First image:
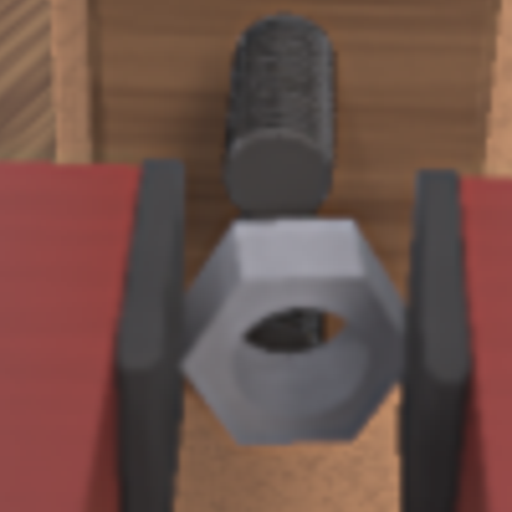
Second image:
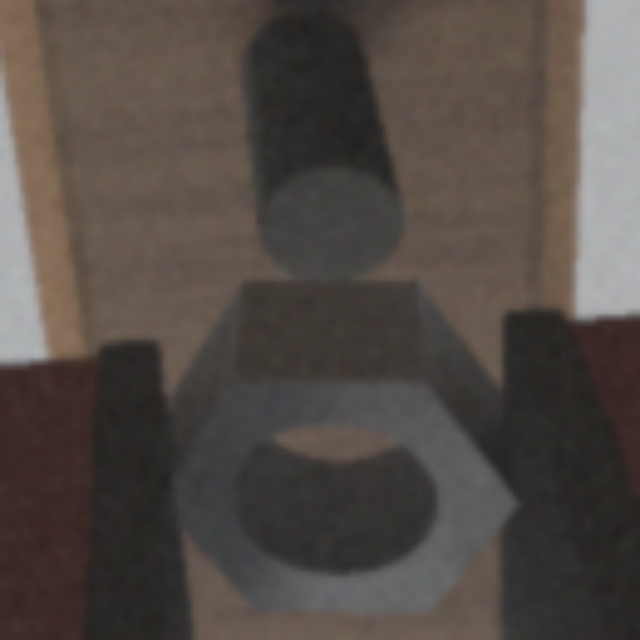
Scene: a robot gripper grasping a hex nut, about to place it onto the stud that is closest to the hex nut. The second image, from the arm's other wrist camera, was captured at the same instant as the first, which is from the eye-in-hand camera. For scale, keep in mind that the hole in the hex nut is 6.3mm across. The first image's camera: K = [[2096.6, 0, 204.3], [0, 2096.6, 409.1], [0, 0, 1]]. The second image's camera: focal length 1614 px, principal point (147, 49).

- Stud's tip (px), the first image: (277, 179)
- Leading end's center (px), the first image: (289, 301)
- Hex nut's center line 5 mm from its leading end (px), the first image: (299, 361)
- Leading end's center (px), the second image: (335, 389)
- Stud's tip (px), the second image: (331, 225)
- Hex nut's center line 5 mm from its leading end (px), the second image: (334, 499)
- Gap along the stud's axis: 10.3 mm
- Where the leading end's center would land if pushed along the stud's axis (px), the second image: (308, 216)
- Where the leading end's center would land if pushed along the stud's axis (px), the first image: (294, 188)

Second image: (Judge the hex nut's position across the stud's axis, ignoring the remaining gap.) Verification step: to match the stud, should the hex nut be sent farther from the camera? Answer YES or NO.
YES

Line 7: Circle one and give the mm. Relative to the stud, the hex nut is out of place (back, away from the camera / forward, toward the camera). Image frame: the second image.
Forward, toward the camera, 0.6 mm

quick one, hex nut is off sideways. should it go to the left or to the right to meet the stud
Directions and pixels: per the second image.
to the right

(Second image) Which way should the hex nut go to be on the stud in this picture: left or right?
right

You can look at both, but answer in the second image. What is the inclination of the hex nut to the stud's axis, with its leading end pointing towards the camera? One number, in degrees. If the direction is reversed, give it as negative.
1

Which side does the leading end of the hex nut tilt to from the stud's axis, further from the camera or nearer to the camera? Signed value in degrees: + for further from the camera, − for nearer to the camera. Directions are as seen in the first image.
1
